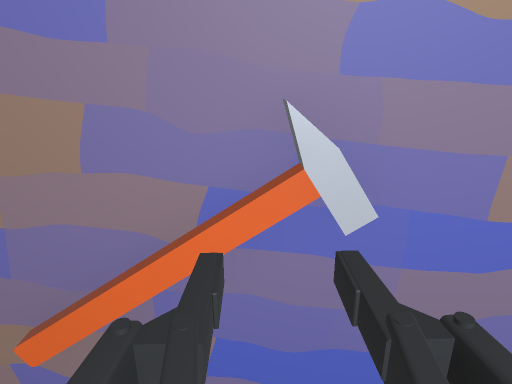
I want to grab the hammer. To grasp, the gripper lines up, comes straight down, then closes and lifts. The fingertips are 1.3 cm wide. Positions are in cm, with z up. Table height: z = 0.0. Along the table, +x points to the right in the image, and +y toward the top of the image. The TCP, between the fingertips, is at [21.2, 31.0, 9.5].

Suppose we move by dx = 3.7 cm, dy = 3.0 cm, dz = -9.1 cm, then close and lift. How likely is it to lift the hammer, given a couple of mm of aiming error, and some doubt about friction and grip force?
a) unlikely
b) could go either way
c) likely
b
